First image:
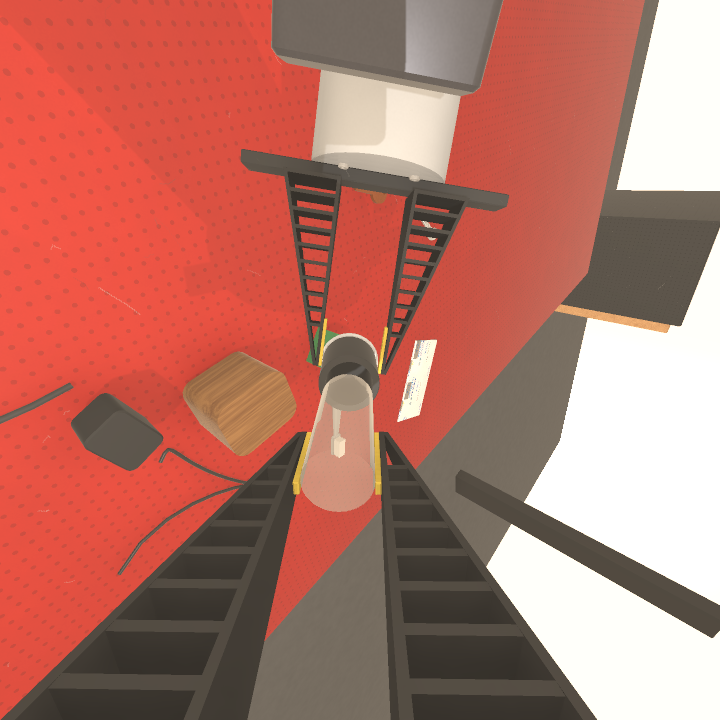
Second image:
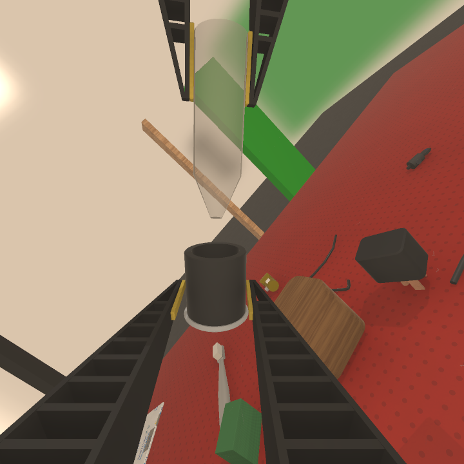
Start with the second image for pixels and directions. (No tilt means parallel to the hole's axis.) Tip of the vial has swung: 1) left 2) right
1

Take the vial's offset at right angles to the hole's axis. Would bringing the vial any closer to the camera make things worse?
Yes
